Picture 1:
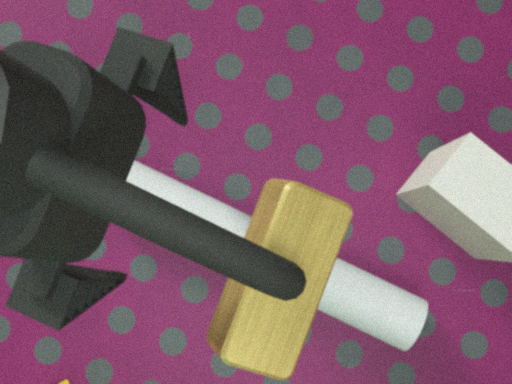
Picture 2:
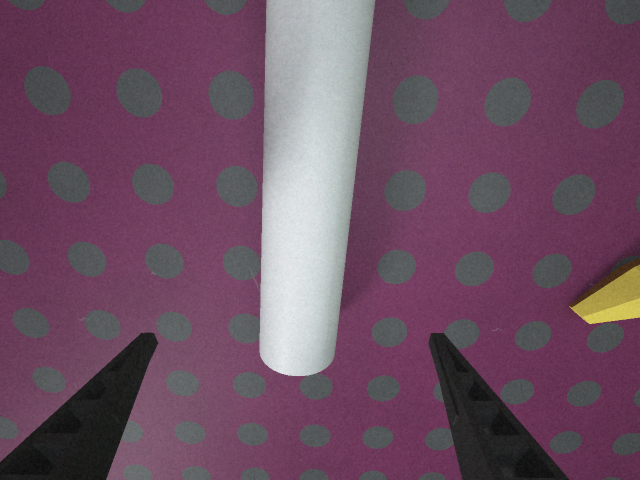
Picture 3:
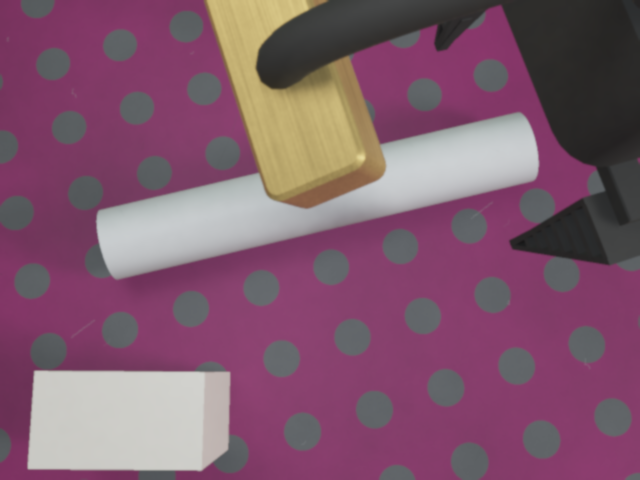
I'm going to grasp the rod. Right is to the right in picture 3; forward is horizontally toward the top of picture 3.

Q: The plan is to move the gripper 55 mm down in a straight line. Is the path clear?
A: No
